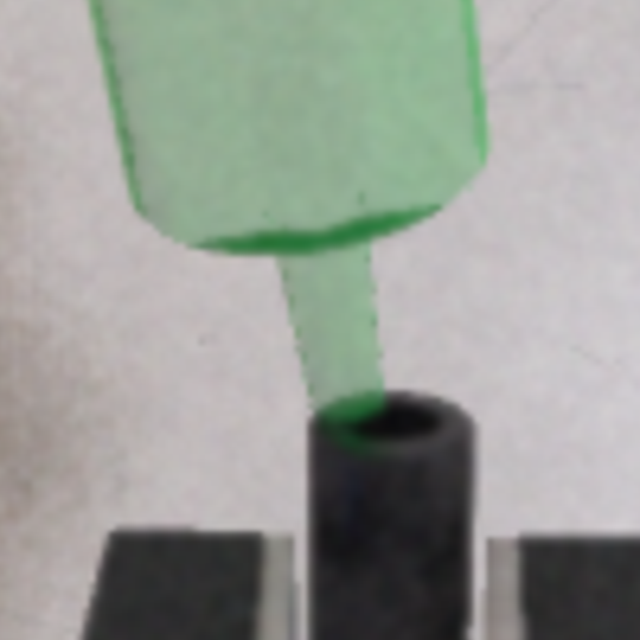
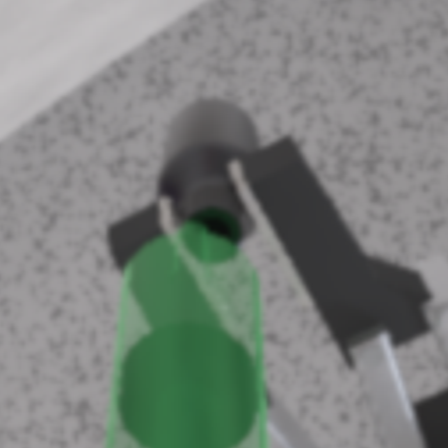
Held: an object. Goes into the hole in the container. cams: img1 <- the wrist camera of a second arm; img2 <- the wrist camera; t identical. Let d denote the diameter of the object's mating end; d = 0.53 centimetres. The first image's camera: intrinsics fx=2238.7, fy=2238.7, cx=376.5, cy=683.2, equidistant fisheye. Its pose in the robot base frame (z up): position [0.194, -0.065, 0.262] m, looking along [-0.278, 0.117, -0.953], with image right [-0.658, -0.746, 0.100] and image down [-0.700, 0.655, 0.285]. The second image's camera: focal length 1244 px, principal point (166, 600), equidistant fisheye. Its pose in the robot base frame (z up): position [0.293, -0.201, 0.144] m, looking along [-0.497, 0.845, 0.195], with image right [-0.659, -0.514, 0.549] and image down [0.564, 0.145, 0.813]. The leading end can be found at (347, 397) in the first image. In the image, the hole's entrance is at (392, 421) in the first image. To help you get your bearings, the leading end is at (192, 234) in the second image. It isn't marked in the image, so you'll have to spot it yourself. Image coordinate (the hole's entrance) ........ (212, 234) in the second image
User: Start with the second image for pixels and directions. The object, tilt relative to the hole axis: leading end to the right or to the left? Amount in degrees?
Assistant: 0°
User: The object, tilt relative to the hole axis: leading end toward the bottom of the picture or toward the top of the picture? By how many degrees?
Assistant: 16° up
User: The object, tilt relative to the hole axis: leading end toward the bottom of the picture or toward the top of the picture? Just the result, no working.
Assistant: up
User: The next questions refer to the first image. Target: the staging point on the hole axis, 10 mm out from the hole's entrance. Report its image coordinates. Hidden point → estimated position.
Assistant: (394, 253)
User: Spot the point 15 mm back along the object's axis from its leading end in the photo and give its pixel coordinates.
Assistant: (310, 172)
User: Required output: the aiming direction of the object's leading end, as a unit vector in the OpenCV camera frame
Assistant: [0.12, 0.71, 0.69]
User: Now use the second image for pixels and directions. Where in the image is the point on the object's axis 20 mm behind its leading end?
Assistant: (190, 307)
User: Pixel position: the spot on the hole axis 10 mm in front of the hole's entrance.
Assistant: (212, 252)
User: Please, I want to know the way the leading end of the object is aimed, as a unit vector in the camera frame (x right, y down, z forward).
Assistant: [0.03, -0.73, 0.68]
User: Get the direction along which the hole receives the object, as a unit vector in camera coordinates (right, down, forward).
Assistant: [0.03, -0.52, 0.85]
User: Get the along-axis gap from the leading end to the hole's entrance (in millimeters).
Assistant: 0.7
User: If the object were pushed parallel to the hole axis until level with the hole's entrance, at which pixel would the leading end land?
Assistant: (192, 232)
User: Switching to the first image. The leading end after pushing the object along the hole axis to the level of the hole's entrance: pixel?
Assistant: (347, 408)
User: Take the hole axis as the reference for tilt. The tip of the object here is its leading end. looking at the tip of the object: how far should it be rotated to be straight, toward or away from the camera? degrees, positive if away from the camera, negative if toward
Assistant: -14°
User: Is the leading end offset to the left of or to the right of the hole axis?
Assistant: left
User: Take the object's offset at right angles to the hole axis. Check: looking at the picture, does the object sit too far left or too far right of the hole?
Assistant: Too far left
